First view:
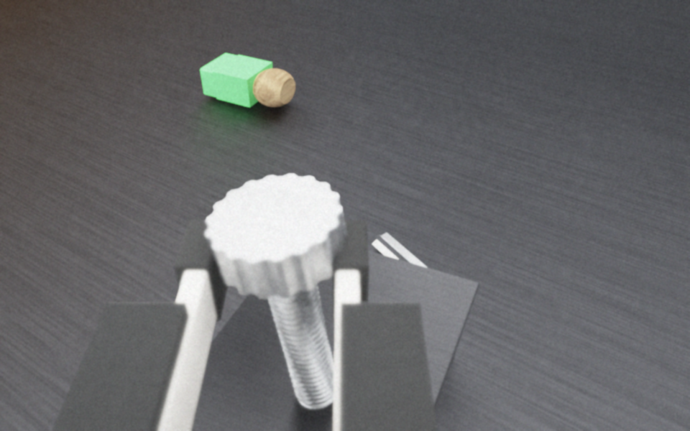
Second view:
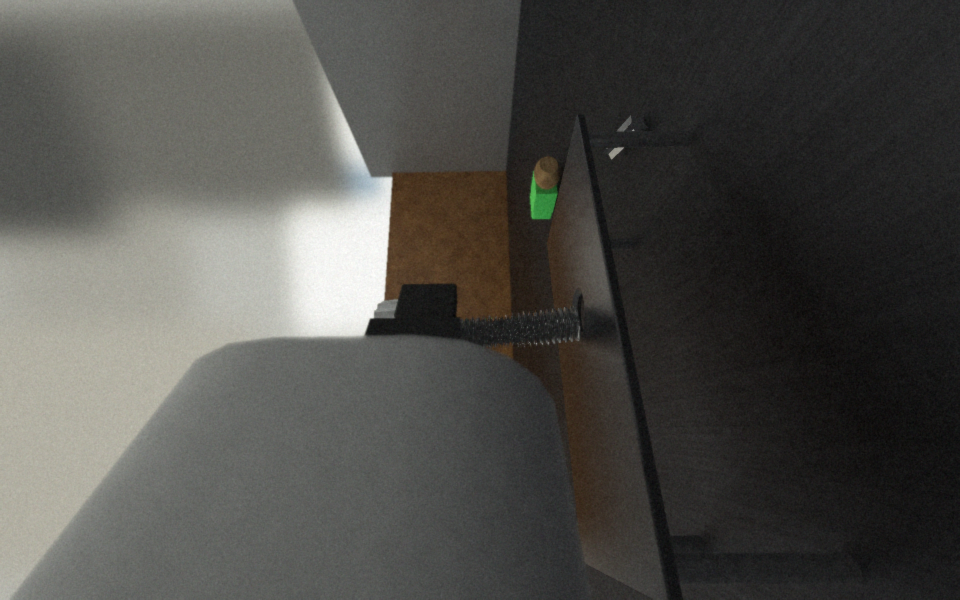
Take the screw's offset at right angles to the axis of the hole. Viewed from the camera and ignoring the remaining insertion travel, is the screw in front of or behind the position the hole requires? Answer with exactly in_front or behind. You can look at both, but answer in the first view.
in_front
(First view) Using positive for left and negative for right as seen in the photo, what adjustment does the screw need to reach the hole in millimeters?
-1.7 mm
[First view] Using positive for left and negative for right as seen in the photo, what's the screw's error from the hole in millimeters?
+1.7 mm
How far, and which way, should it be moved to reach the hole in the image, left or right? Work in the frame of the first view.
1.7 mm right
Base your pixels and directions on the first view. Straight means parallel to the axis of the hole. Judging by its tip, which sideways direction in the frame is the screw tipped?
Right
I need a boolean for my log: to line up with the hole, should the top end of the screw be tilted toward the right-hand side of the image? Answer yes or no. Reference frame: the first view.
yes
